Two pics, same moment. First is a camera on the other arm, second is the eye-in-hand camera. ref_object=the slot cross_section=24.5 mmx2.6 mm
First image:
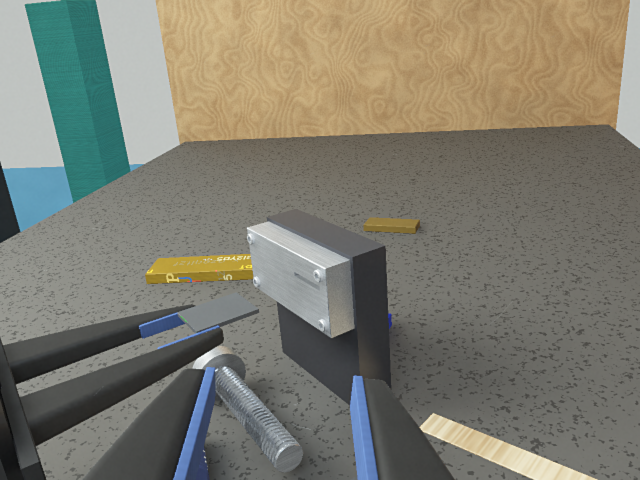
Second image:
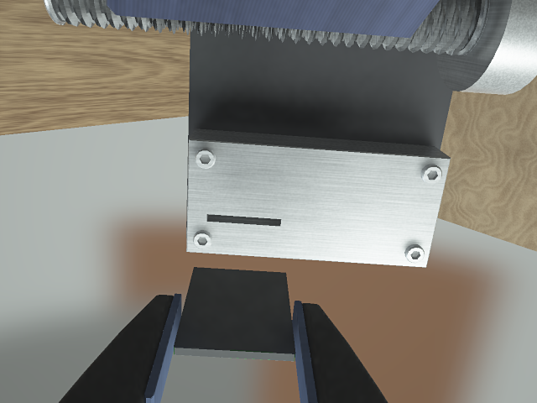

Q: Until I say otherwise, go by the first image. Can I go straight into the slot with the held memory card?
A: Yes. It's lined up and straight, so push it straight in.
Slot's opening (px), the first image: [306, 281]
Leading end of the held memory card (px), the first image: [247, 302]
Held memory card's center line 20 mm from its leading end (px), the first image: [210, 315]
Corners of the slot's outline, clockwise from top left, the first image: [293, 271], [319, 286], [320, 290], [294, 276]
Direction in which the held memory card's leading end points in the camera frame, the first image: [0.83, -0.27, 0.48]
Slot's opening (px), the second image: [244, 220]
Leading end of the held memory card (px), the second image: [239, 272]
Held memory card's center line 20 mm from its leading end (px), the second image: [236, 318]
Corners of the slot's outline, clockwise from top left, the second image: [206, 214], [281, 219], [280, 226], [206, 221]
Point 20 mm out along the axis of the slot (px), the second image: [241, 247]
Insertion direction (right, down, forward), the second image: [0.00, -0.35, 0.94]
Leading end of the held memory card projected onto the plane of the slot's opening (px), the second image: [244, 220]
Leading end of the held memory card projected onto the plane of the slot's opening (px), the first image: [306, 281]
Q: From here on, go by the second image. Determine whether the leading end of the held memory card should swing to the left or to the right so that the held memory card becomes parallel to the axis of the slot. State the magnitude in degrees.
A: 0°
